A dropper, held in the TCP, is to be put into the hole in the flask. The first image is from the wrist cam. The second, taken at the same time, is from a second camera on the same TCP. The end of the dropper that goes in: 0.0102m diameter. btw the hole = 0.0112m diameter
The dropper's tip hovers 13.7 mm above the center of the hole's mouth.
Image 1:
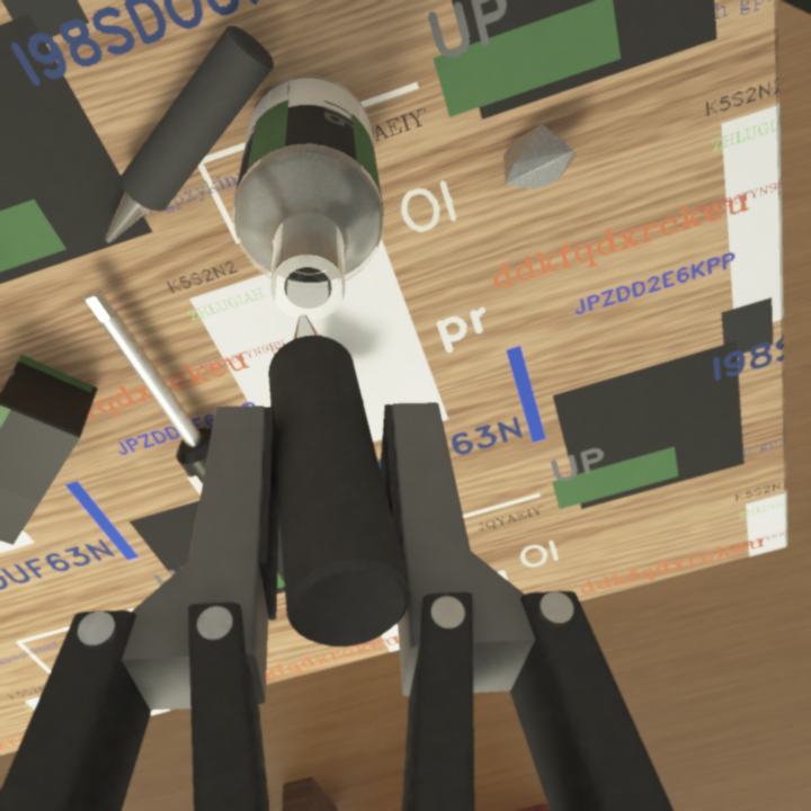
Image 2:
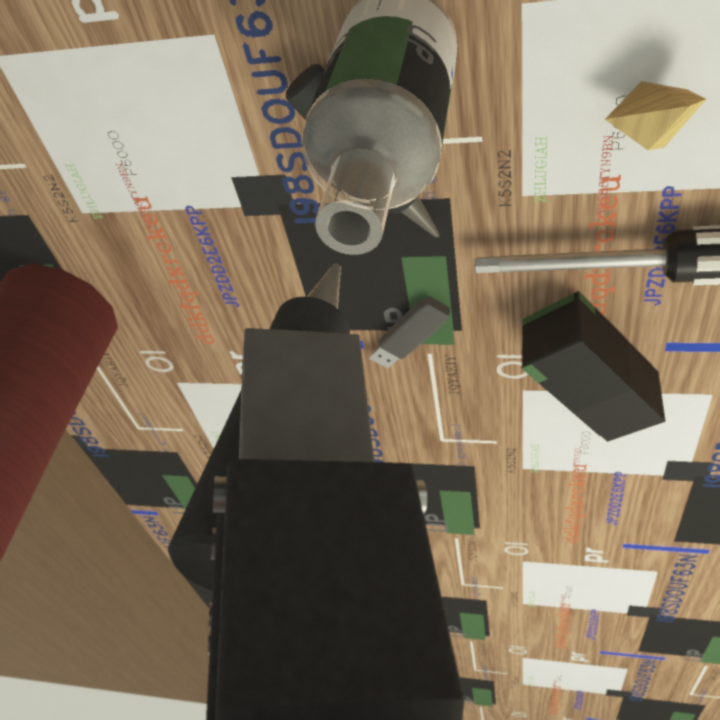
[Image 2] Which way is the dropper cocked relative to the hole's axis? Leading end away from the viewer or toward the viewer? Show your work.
Leading end at [336, 266]
20 mm back along its center line: [315, 318]
If it were straight, that would be at [320, 326]
The difference has a component of 5.3 px toward the viewer
At about 2.97 px/mm, that's 5.3 / 2.97 = 1.8 mm
Its rear end leans asin(1.8 / 20) = 5° that way, so its leading end points away from the viewer
Final answer: away

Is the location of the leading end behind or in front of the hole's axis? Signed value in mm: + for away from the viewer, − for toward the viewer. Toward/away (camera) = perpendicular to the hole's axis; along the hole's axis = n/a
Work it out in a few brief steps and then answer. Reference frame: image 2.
Image 2: leading end at [336, 266], hole at [348, 228]
Image 1: leading end at [303, 318], hole at [308, 288]
Let g be the gap along the axis, d the offset away from image 2's camera, and s the offset to the right in image 2
s ≈ -0.4 mm
In image 2 it looks 9.6 mm out along the axis: 0.65 g + 0.76 d = 9.6
In image 1 it looks -1.0 mm across the axis (right is positive): -1.0 d = -1.0
Solving: g = 13.6 mm, d = 1.0 mm
Final answer: +1.0

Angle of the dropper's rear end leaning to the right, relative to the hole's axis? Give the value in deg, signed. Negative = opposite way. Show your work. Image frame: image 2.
Leading end at [336, 266]
20 mm back along its center line: [315, 318]
If it were straight, that would be at [320, 326]
The difference has a component of 6.1 px to the left
At about 4.47 px/mm, that's 6.1 / 4.47 = 1.4 mm
Its rear end leans asin(1.4 / 20) = 4° that way, so its leading end points to the right
Final answer: -4

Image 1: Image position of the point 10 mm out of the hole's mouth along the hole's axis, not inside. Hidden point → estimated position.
[307, 310]

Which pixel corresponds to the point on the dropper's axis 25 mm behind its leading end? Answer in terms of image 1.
[312, 379]

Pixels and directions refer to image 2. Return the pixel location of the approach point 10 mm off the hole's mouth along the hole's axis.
[341, 254]

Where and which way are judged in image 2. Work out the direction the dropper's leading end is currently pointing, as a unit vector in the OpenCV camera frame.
[0.21, -0.67, 0.72]

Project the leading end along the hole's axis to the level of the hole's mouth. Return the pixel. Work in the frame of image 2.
[346, 230]

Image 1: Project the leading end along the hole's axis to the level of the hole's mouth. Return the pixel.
[303, 286]
